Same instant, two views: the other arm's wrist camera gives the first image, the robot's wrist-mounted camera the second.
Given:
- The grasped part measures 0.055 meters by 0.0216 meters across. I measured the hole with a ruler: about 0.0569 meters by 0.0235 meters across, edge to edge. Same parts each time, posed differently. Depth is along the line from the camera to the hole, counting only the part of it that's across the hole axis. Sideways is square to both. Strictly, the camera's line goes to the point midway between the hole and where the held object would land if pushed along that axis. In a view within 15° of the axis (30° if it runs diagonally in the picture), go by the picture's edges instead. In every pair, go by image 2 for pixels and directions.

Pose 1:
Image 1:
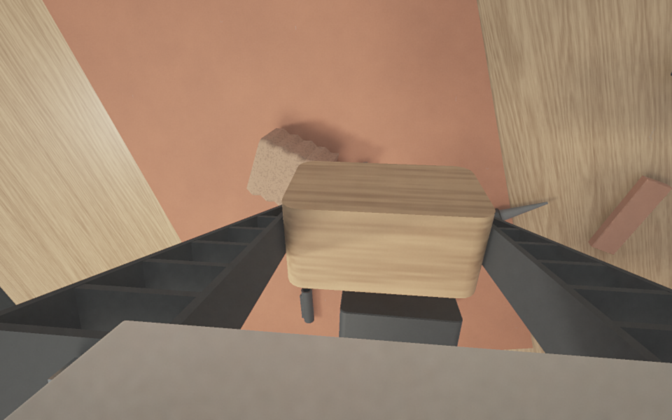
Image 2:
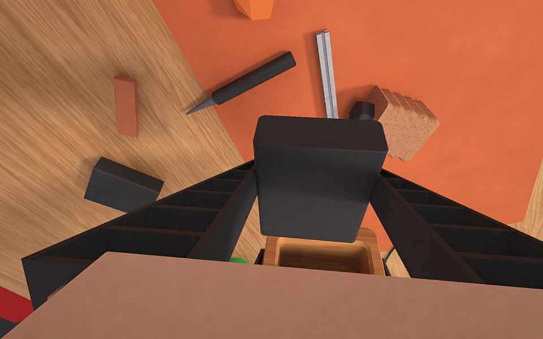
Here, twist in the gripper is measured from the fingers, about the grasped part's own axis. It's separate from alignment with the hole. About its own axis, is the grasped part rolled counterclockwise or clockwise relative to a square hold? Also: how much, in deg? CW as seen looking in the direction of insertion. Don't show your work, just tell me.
0.1° clockwise

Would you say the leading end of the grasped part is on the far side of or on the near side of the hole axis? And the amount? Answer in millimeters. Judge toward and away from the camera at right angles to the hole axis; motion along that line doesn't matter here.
2.9 mm to the far side
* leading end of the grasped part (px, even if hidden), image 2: (307, 224)
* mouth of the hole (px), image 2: (323, 255)
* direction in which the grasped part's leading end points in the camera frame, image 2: [0.02, 0.70, 0.72]

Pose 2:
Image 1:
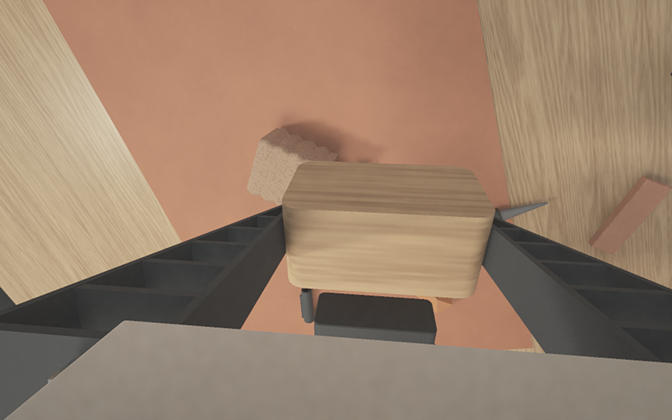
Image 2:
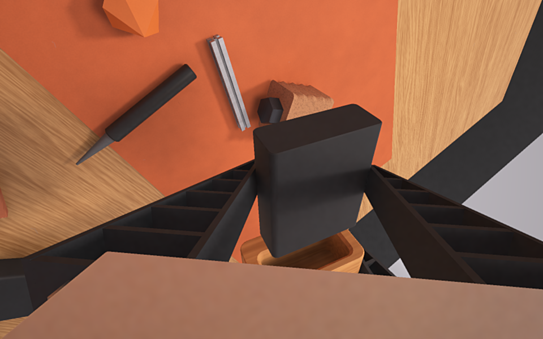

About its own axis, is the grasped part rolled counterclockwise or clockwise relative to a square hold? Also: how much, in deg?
30.9° counterclockwise

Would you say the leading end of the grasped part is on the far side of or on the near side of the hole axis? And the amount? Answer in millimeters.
0.4 mm to the near side
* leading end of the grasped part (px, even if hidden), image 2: (308, 228)
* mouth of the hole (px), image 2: (305, 253)
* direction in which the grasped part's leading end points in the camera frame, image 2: [0.02, 0.77, 0.64]

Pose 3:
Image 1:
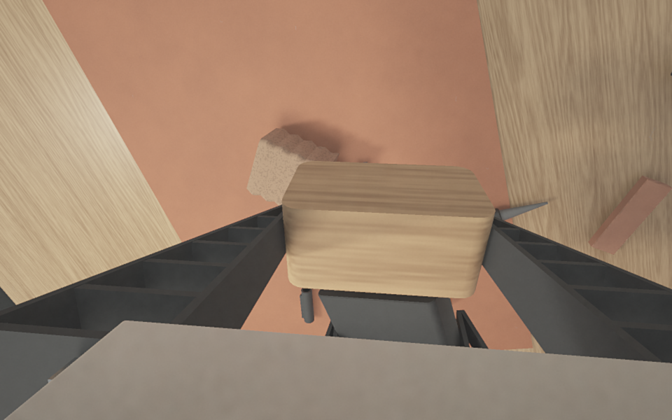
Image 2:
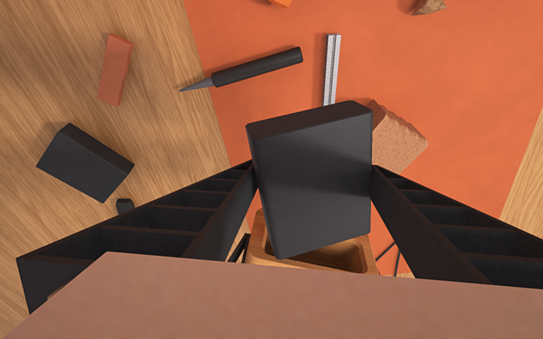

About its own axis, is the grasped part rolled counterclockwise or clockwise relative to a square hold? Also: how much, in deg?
20.1° counterclockwise

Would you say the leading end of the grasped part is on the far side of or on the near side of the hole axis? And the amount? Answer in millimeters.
0.1 mm to the far side
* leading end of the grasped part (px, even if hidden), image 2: (318, 234)
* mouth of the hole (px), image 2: (314, 246)
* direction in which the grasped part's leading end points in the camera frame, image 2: [0.15, 0.86, 0.49]

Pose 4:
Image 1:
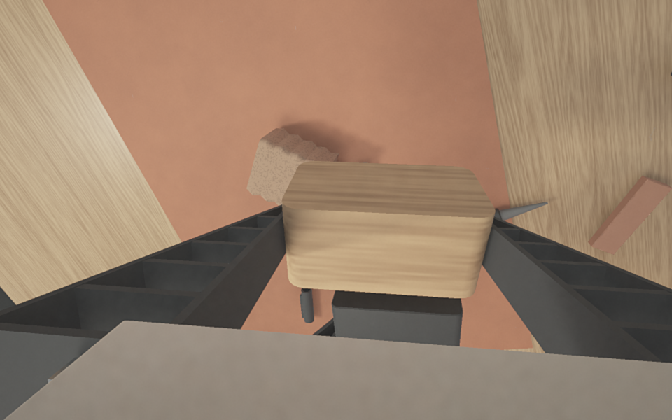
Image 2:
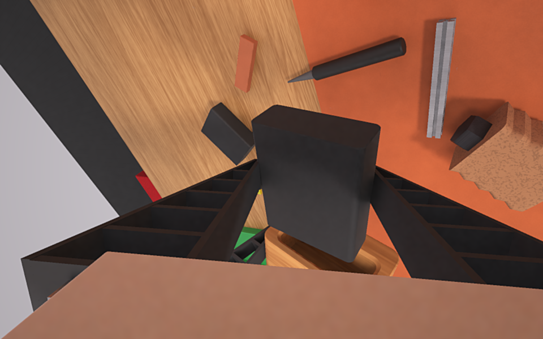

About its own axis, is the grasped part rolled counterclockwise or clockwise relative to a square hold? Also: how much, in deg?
29.0° clockwise

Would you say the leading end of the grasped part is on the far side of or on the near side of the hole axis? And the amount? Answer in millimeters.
1.9 mm to the far side
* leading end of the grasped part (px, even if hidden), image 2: (314, 230)
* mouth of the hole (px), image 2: (326, 249)
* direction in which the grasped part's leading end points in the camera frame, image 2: [0.10, 0.80, 0.59]

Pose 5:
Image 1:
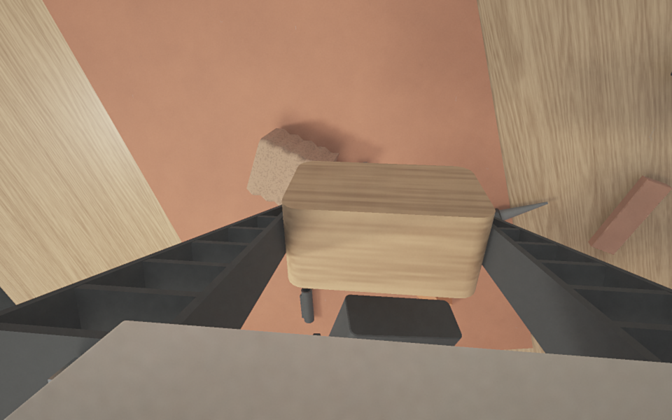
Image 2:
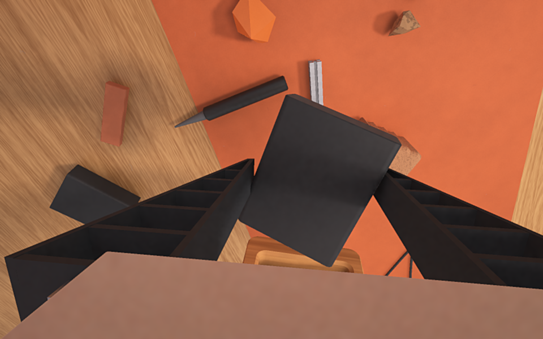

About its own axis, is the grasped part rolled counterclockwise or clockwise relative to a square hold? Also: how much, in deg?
10.9° clockwise
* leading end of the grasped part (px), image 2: (287, 234)
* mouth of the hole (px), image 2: (304, 272)
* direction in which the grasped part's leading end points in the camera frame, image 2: [-0.35, 0.86, 0.36]
